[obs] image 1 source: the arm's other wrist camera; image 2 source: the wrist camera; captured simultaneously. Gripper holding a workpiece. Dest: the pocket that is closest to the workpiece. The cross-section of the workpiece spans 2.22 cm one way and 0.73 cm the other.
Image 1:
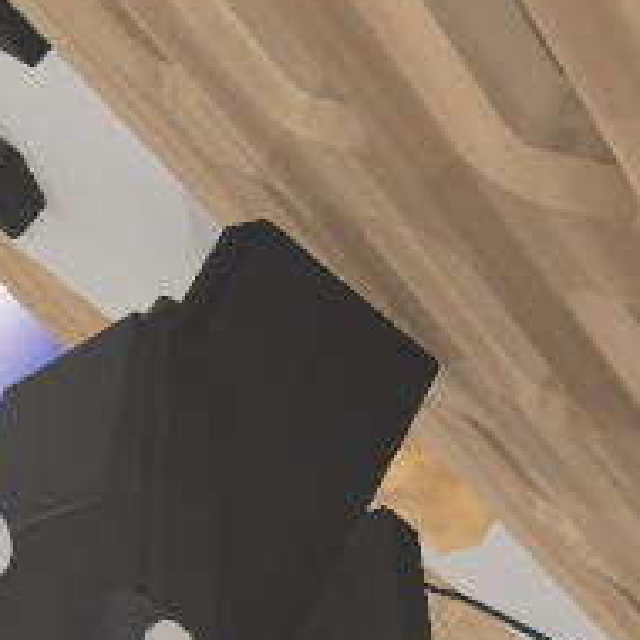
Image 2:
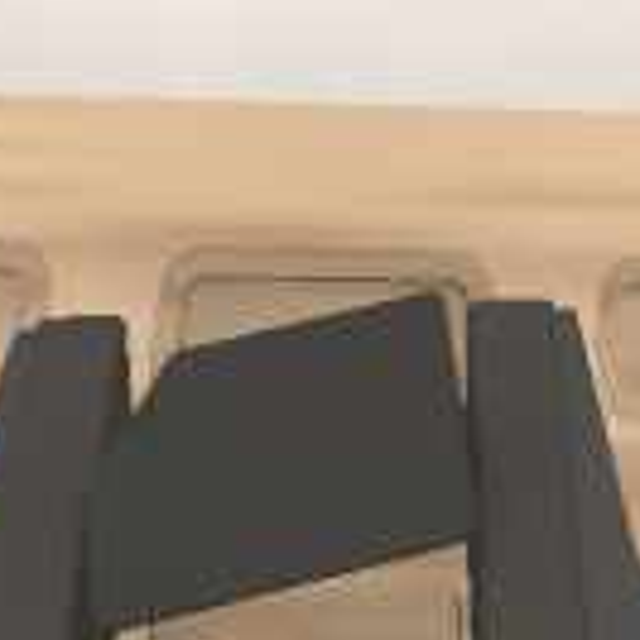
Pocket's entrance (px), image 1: (323, 268)
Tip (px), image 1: (336, 296)
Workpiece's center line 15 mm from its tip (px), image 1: (255, 444)
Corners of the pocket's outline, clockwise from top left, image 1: (222, 175), (276, 194), (417, 355), (361, 329)
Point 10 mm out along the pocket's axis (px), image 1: (253, 356)
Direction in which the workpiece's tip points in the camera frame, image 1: [0.47, -0.84, 0.27]
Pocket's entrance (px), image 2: (325, 332)
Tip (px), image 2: (311, 370)
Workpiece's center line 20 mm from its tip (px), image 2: (298, 432)
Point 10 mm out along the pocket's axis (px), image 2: (325, 323)
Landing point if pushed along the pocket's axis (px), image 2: (311, 371)
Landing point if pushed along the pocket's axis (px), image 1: (347, 282)

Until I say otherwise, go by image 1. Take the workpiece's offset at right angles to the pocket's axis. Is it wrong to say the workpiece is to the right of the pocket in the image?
No

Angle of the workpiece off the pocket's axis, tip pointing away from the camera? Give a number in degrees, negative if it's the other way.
+9

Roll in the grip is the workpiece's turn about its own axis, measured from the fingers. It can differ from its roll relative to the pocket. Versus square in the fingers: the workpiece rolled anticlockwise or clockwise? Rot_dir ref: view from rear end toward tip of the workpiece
Anticlockwise

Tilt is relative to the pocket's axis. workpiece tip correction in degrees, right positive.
9

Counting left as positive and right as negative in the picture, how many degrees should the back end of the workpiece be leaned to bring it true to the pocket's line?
9°

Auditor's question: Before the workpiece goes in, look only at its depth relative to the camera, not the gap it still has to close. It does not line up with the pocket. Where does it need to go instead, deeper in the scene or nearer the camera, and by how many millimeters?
Deeper in the scene, 1.6 mm

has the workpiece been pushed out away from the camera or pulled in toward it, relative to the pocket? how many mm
pulled in toward the camera, 1.6 mm

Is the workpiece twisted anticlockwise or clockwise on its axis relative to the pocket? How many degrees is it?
13° anticlockwise

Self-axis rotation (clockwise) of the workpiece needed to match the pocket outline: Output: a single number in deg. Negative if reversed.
+13

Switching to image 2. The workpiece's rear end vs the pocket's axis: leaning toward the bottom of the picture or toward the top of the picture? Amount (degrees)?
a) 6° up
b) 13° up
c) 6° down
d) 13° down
d
